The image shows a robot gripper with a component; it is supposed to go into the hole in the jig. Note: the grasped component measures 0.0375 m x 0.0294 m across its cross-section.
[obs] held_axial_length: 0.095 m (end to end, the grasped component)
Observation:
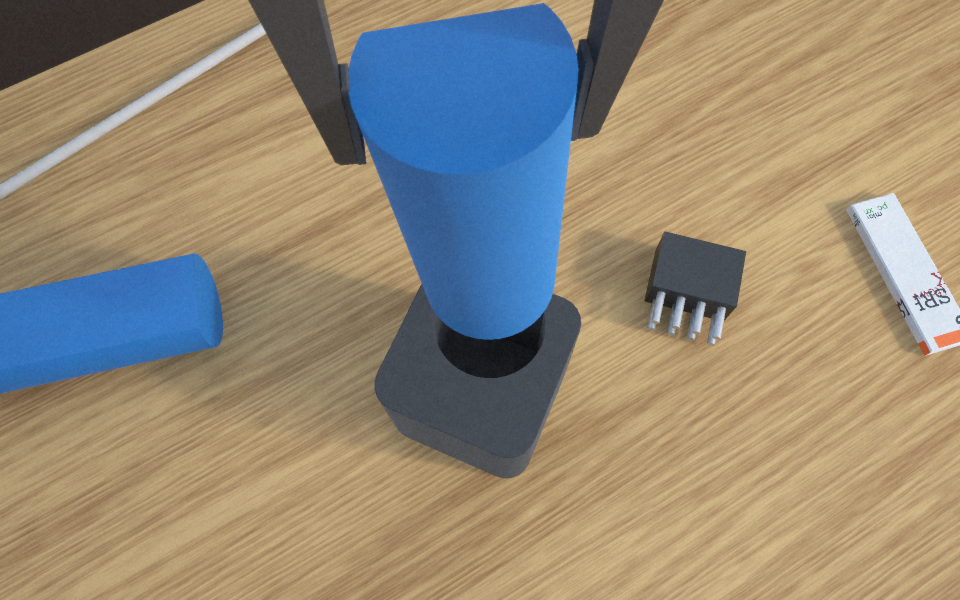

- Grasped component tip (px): (489, 276)
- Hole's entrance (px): (489, 323)
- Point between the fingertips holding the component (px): (466, 141)
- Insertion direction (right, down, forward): [0.02, 0.36, 0.93]
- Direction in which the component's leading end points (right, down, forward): [0.06, 0.32, 0.95]
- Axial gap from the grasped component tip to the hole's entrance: 41.0 mm
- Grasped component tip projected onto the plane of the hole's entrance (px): (490, 323)
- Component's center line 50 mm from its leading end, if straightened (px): (488, 187)
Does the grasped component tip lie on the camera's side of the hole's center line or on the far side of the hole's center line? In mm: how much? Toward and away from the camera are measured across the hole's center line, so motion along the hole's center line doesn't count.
0.0 mm
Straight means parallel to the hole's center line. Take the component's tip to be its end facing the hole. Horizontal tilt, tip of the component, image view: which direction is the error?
Right
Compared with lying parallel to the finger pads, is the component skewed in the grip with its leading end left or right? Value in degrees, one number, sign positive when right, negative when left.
5
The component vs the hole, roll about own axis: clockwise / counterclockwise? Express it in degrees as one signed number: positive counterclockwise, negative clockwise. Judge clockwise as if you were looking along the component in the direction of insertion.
32
